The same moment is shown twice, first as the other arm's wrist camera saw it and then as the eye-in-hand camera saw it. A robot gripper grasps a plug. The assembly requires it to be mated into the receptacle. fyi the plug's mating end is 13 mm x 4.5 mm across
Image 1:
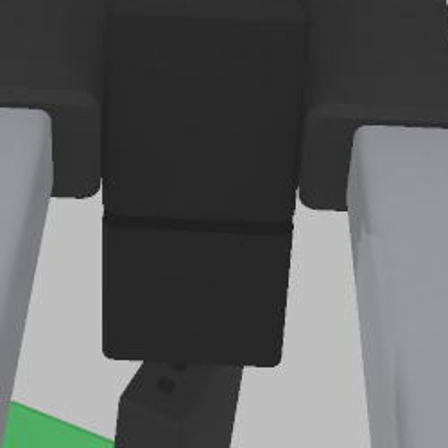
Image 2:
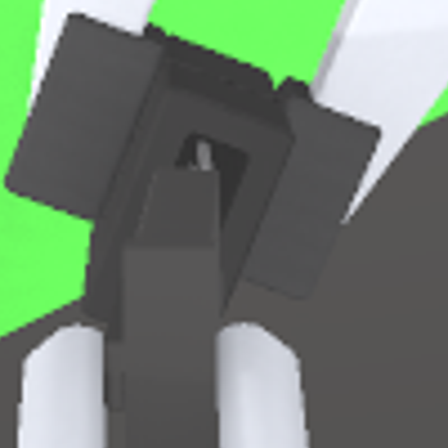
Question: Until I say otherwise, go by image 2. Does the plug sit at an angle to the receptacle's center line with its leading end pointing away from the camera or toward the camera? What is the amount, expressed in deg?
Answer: away, 2 degrees

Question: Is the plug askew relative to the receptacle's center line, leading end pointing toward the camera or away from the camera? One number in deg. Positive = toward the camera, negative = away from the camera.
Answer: -2

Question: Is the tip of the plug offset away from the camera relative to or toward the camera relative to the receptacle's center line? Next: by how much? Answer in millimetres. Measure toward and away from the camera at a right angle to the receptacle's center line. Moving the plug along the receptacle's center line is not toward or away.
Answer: 0 mm

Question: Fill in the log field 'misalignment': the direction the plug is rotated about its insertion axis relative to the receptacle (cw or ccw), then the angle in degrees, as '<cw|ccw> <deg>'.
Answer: ccw 22

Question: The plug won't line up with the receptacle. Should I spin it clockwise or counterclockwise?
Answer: Spin it 22° clockwise.

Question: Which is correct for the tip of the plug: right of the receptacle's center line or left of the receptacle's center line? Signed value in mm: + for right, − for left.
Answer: 0

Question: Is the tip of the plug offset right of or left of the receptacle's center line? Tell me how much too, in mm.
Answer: 0 mm

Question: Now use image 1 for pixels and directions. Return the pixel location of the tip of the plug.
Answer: (191, 344)

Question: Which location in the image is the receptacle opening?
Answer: (196, 256)

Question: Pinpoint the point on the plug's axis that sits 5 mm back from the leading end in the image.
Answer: (183, 398)

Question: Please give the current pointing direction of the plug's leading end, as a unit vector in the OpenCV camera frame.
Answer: [0.11, -0.89, -0.44]

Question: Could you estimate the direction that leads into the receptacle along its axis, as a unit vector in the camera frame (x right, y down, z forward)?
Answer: [0.04, -0.90, -0.44]

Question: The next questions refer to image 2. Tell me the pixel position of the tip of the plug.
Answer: (187, 260)

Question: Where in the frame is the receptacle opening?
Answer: (187, 225)

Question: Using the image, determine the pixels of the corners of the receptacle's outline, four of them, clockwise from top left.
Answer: (188, 129), (252, 154), (185, 319), (122, 295)

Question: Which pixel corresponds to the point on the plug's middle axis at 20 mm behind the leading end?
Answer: (172, 365)

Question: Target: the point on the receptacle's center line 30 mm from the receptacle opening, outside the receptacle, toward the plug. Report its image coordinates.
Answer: (199, 389)

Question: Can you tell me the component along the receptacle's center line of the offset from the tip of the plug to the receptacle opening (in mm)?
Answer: 8 mm

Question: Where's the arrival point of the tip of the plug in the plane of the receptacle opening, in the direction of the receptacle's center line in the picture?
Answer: (185, 226)

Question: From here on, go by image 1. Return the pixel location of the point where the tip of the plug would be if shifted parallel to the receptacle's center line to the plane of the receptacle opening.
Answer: (195, 254)
